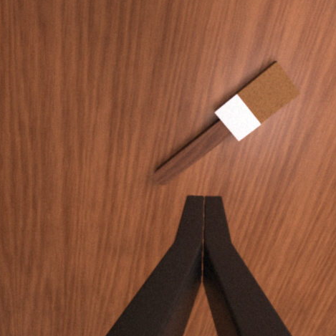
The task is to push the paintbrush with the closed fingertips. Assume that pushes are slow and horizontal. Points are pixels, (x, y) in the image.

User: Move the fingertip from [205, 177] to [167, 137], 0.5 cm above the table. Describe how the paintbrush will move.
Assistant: It slides, and turns clockwise by about 30° (seen from above).
